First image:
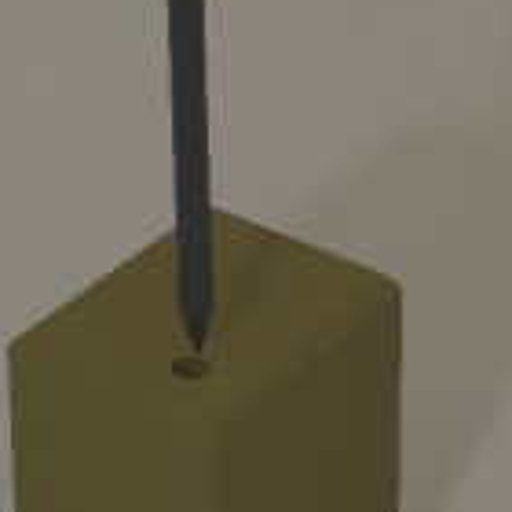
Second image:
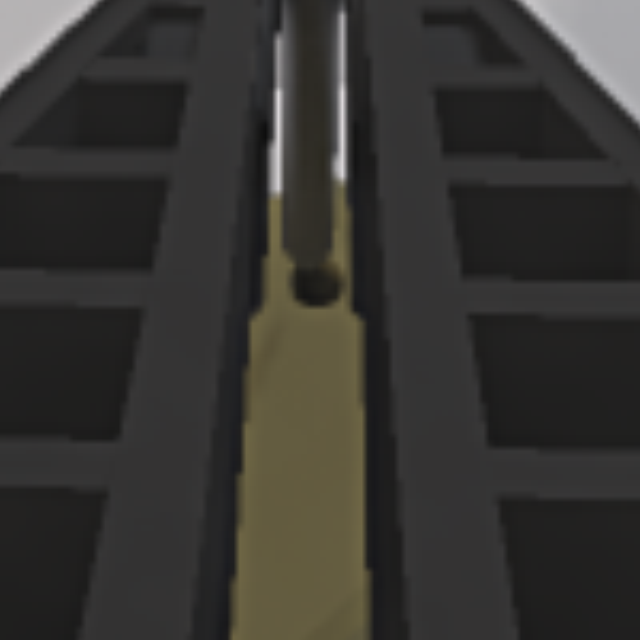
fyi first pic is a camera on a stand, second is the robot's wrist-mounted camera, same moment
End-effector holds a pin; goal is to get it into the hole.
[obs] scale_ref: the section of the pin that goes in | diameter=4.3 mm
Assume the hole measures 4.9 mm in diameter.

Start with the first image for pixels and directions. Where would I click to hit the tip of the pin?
x=197, y=352

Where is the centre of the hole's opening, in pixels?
x=191, y=367

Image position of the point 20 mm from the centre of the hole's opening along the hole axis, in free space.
x=188, y=225

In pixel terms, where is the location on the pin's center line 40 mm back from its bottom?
x=187, y=45

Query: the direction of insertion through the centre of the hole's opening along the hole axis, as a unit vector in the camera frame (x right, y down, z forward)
[0.07, 0.78, 0.62]

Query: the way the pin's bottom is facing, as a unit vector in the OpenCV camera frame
[0.08, 0.84, 0.54]

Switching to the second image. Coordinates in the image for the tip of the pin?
x=307, y=269

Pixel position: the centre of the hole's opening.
x=316, y=282

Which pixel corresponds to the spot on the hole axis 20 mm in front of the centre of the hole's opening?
x=319, y=170

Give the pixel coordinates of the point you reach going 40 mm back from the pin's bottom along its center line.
x=311, y=74

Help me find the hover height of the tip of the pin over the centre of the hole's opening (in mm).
2 mm

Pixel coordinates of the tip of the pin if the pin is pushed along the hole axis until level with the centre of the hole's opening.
x=307, y=280

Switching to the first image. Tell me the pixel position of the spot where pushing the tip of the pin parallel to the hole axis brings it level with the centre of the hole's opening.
x=198, y=367

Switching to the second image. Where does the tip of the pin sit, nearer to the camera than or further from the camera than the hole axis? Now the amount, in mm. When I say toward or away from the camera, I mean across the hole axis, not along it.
0 mm

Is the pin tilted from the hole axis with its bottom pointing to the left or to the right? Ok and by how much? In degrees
0°

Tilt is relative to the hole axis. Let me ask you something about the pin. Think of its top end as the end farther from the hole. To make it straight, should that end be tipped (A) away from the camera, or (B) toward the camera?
A

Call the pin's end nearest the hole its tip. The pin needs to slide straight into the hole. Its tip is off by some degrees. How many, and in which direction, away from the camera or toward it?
6 degrees, away from the camera.

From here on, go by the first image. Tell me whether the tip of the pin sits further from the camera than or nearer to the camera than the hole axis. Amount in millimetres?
0 mm
